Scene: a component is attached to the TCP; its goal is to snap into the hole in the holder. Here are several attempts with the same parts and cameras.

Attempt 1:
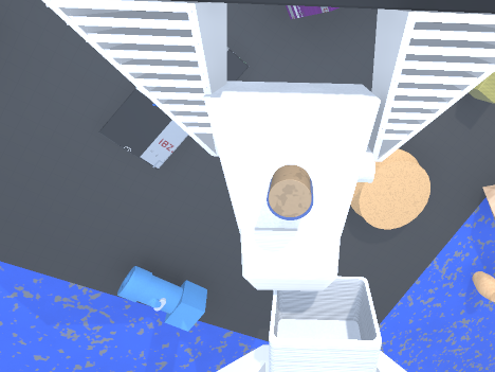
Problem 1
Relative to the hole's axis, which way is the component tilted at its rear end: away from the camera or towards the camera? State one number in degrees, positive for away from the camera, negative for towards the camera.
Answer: 4
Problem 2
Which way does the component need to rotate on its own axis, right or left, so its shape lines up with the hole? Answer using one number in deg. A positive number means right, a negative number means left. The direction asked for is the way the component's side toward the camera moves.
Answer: 0
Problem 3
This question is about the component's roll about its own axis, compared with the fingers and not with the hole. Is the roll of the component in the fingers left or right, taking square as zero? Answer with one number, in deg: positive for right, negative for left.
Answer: 0
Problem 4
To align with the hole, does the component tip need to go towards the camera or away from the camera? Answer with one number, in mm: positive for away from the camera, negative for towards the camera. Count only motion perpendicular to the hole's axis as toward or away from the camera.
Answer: -9
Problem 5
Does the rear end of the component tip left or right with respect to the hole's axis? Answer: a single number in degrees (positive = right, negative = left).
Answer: -1
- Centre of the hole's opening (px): (323, 305)

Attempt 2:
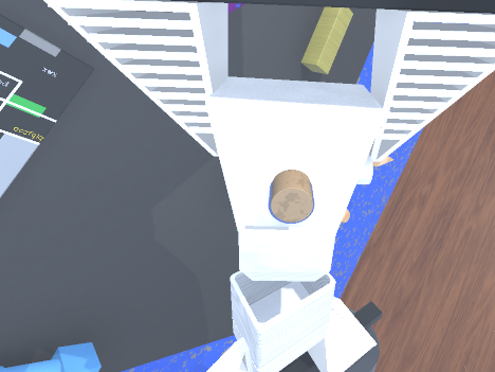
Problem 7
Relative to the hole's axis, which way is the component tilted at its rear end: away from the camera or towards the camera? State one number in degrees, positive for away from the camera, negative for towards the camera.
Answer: 1
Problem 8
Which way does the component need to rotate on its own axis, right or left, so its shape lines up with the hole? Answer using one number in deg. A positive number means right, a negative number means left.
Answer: 32
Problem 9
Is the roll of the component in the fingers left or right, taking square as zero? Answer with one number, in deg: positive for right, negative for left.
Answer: 3
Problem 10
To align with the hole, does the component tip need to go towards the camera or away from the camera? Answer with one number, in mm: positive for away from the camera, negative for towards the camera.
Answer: 0
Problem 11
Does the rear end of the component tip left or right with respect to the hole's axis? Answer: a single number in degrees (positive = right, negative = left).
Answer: 1
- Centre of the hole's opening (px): (283, 278)

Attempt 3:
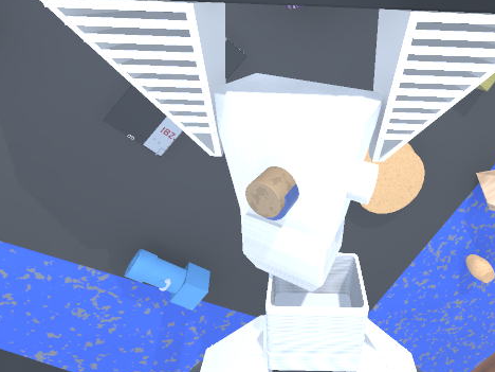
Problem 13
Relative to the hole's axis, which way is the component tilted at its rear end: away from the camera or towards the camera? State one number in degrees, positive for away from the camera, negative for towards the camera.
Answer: 0
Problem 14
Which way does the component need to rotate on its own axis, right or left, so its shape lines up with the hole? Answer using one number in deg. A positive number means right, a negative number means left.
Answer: 25
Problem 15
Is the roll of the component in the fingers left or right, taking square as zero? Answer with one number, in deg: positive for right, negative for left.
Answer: -25
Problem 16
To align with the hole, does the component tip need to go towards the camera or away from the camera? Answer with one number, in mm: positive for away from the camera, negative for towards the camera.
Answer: -4
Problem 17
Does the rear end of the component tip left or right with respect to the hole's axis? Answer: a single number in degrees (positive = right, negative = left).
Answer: 1
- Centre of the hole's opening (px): (316, 278)

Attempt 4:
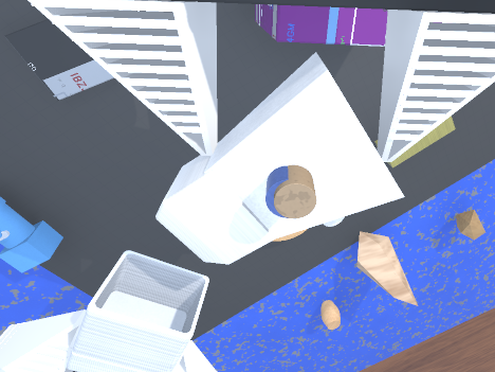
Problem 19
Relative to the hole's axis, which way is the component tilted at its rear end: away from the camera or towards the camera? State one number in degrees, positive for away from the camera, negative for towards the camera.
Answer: 2
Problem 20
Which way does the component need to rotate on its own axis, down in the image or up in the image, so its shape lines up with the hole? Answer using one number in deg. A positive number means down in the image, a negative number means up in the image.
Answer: -3
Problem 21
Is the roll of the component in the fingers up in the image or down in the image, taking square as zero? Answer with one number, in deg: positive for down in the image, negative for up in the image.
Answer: 7
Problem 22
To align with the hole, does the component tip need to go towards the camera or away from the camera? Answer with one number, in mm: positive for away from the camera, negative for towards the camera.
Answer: -4
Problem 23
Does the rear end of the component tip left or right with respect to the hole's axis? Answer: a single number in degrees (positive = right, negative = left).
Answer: 30
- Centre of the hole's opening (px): (156, 290)

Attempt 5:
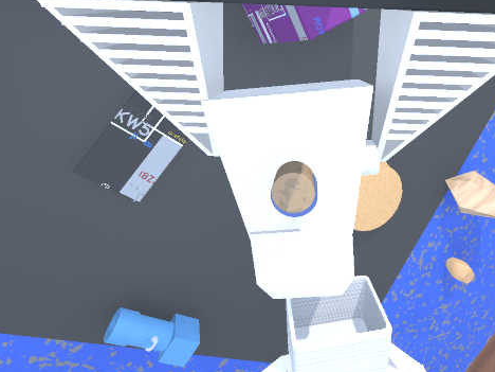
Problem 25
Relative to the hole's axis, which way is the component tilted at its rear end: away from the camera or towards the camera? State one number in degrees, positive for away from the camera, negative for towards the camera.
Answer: 6
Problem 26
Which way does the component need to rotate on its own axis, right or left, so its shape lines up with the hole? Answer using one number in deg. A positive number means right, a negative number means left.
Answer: 10
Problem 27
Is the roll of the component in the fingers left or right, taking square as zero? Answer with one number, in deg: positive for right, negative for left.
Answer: -2
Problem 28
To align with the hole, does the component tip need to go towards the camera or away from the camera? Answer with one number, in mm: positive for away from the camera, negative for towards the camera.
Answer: 2
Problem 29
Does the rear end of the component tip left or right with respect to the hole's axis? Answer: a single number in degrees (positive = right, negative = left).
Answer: -4
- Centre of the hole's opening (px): (334, 306)

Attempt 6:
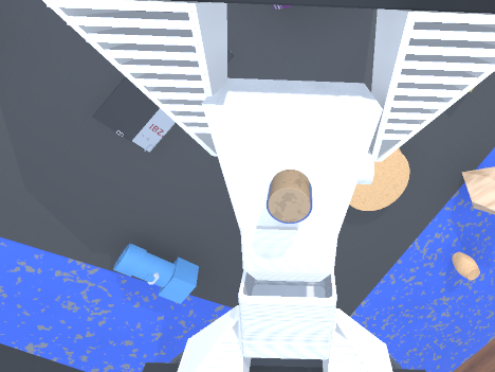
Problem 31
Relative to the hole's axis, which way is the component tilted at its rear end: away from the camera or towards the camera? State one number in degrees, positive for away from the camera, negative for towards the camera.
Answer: 0
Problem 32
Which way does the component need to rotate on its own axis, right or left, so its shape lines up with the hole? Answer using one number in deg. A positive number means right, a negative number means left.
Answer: 0
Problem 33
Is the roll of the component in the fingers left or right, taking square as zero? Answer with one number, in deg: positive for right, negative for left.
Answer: 0
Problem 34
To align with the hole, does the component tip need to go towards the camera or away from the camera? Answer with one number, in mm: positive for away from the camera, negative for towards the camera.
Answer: 0
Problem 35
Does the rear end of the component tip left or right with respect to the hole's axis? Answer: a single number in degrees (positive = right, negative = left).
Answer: 0
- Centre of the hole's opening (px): (289, 269)

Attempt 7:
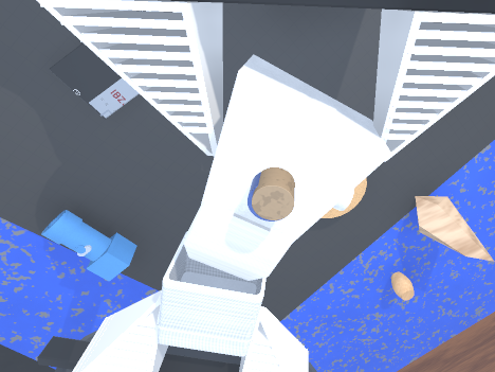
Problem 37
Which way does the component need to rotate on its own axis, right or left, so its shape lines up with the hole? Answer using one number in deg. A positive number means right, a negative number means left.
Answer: 0
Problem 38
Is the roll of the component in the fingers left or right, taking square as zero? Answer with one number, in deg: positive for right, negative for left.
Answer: 0
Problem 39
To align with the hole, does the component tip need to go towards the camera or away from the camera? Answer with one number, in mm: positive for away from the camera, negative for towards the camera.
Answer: 0
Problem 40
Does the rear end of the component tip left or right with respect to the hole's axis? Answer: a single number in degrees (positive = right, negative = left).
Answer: 15
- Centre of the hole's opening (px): (222, 261)

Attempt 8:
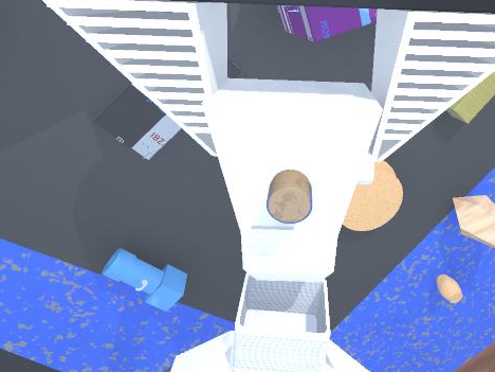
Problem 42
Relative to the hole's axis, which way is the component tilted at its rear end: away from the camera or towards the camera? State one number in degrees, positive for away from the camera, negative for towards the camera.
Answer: -1
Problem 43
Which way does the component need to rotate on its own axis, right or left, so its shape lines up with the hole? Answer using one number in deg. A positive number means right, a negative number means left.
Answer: -1
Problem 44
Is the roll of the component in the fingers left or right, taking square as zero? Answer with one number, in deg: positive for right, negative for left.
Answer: 0
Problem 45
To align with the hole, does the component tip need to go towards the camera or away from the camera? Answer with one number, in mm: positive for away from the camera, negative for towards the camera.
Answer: -3
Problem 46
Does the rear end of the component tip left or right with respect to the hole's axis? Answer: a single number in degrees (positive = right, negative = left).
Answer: -5
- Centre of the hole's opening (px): (284, 301)
